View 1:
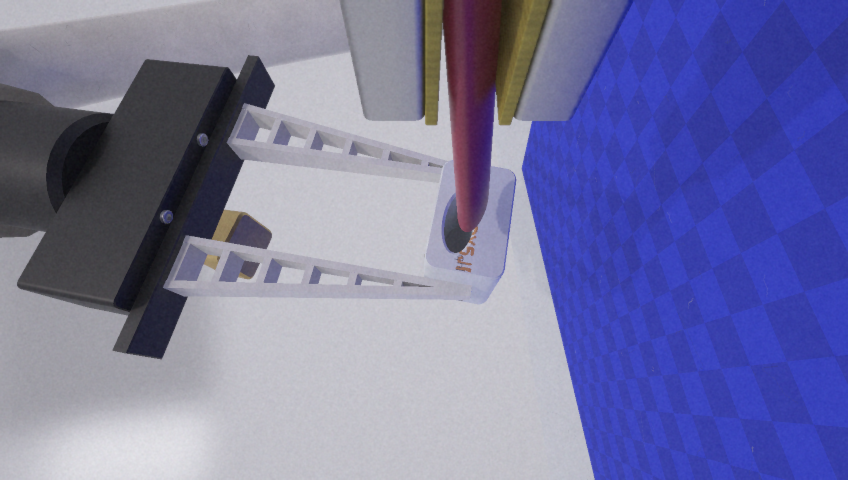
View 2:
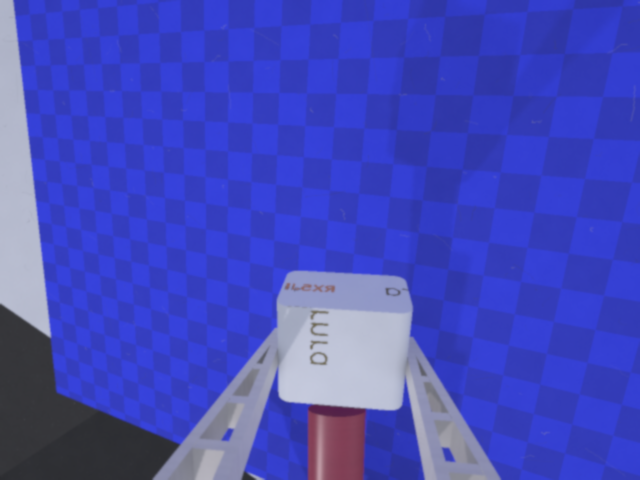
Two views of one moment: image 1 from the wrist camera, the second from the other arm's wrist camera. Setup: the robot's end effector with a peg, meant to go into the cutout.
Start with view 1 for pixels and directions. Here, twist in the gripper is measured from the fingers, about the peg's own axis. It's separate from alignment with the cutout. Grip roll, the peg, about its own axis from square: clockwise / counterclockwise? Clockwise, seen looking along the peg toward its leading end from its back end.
clockwise

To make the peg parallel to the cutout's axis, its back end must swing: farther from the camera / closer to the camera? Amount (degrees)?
1.2° closer

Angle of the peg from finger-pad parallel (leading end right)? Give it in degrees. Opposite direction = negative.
6.3

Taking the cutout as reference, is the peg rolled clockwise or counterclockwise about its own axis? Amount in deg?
3.6° clockwise

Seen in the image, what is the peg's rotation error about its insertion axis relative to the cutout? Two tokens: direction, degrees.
clockwise 3.6

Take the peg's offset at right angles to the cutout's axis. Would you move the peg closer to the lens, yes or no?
Yes

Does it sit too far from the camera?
Yes.

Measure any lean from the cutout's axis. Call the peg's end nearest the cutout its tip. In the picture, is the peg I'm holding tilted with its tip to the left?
No

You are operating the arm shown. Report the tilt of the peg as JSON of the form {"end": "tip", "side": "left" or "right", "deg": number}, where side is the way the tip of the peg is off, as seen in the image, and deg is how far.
{"end": "tip", "side": "right", "deg": 6.7}

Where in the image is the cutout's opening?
[459, 220]

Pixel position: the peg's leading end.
[473, 201]

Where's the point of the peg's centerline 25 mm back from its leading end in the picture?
[473, 152]

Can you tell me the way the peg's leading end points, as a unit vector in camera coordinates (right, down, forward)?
[0.11, 0.41, 0.91]

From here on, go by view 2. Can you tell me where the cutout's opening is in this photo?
[332, 386]

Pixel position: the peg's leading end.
[336, 409]

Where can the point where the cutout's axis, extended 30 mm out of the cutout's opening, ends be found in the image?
[330, 452]

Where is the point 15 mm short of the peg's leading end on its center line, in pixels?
[336, 444]

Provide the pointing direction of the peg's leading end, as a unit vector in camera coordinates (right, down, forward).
[0.00, -0.98, -0.22]

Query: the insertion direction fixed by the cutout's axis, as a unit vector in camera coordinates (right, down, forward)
[0.02, -0.94, -0.33]

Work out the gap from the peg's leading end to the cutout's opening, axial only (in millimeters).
12

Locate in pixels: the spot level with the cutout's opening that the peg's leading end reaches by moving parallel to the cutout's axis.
[338, 381]

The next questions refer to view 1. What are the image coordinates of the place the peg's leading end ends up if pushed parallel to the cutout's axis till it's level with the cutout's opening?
[469, 217]

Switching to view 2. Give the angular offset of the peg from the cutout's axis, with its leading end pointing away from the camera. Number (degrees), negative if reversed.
6.7

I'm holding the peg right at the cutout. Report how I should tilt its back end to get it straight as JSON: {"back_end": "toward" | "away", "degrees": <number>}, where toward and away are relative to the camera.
{"back_end": "away", "degrees": 6.7}
